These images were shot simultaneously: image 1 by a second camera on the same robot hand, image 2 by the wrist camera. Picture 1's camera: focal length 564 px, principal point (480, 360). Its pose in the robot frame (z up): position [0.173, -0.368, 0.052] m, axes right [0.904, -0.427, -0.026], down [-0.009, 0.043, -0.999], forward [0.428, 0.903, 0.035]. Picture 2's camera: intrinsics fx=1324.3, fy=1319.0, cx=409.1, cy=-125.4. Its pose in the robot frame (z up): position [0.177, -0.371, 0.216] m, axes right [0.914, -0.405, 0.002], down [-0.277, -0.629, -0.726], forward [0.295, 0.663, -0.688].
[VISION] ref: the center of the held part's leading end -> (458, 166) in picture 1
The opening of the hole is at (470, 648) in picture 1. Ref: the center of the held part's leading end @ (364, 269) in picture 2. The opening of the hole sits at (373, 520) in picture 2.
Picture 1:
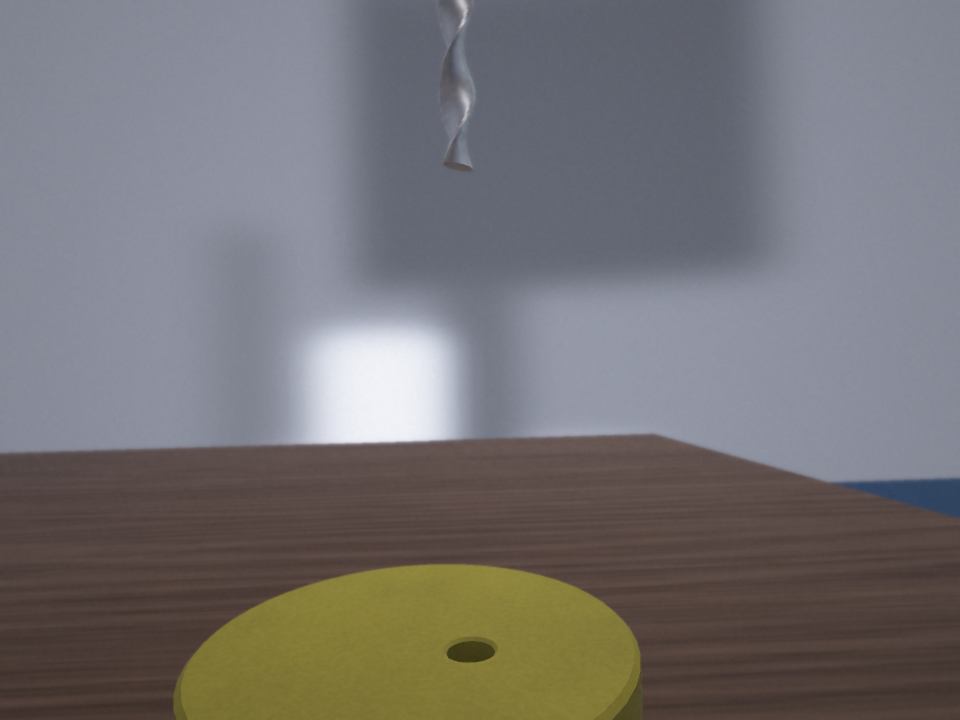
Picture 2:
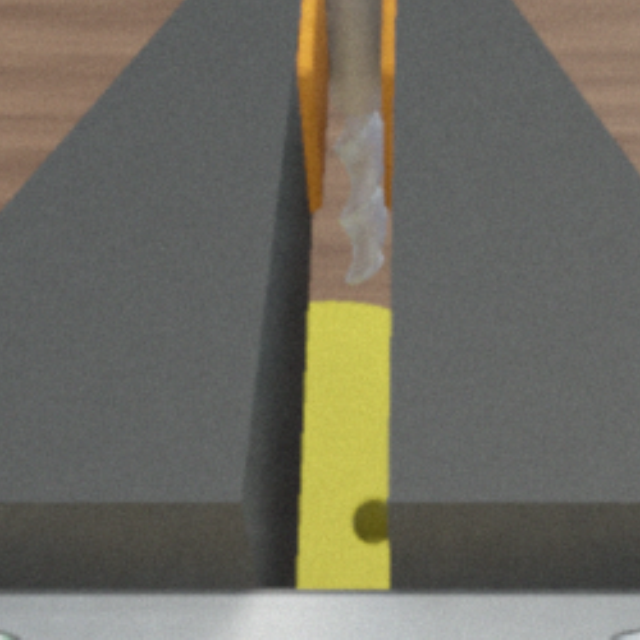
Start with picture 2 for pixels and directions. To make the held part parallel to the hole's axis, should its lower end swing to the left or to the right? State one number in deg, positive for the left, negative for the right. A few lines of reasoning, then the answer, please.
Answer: Lower end at (364, 269)
30 mm back along its center line: (358, 109)
If it were straight, that would be at (357, 107)
The difference has a component of 1.1 px to the right
At about 10.38 px/mm, that's 1.1 / 10.38 = 0.1 mm
Its top leans asin(0.1 / 30) = 0° that way
=> 0
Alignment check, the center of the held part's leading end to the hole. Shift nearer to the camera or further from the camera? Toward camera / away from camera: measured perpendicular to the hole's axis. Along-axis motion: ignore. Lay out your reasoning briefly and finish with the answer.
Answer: Picture 2: lower end at (364, 269), hole at (373, 520)
Picture 1: lower end at (458, 166), hole at (470, 648)
Let g be the gap along the axis, d the offset away from picture 2's camera, and s the offset to the right in picture 2
s ≈ 0.2 mm
In picture 2 it looks 25.5 mm out along the axis: 0.35 g + 0.94 d = 25.5
In picture 1 it looks 59.4 mm out along the axis: 0.91 g + 0.42 d + 0.03 s = 59.4
Solving: g = 63.7 mm, d = 3.4 mm
=> nearer
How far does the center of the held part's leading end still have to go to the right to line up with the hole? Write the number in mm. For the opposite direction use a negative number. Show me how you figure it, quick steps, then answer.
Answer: Lower end at (364, 269), hole at (373, 520)
Gap along the axis ≈ 64.0 mm
Pushed straight in, it lands at (374, 497)
Its miss has a component of 1.5 px to the right
Scale that way ≈ 6.93 px/mm
Offset = 1.5 / 6.93 = 0.2 mm
=> -0.2
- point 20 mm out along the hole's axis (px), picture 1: (466, 492)
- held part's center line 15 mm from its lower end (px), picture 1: (456, 60)
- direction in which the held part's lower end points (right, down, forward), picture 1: [0.02, 1.00, -0.03]
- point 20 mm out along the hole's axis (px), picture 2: (371, 462)
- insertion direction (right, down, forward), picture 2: [0.00, 0.73, 0.69]
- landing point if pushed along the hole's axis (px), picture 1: (470, 637)
